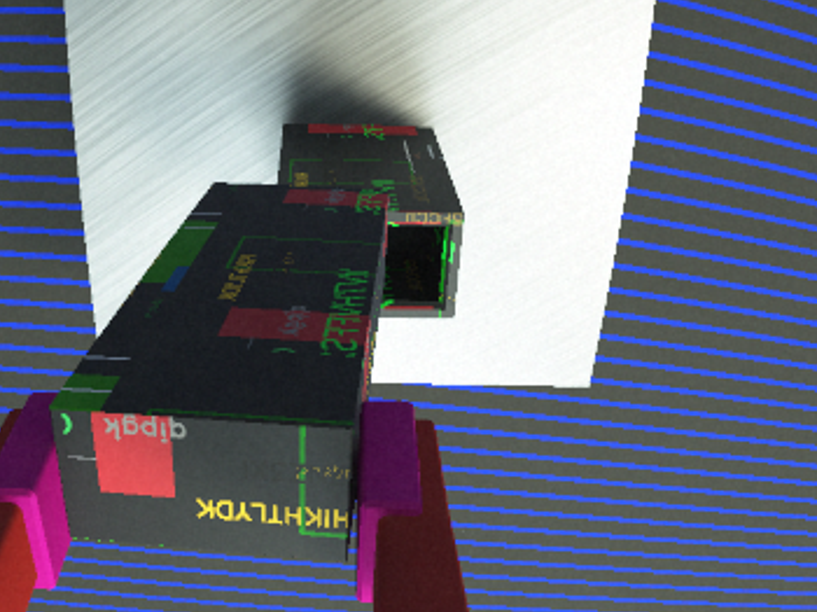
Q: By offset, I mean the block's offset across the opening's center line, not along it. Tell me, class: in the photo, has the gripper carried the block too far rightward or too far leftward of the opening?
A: It has carried it too far leftward.
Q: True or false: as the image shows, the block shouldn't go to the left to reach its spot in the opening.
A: True
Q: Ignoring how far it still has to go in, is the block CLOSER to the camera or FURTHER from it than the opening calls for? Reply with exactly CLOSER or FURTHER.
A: CLOSER
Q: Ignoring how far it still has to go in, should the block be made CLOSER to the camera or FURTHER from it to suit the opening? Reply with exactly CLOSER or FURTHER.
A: FURTHER
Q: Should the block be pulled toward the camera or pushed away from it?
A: pushed
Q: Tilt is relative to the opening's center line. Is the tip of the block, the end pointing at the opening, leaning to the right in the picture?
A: Yes
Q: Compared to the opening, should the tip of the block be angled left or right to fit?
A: Left.
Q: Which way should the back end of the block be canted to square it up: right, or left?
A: It should be canted right.
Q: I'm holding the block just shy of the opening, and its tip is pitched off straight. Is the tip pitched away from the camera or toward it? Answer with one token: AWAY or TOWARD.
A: AWAY
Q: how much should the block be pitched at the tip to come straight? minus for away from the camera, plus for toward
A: +5.3°
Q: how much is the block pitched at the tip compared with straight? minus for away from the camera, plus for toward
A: -5.3°
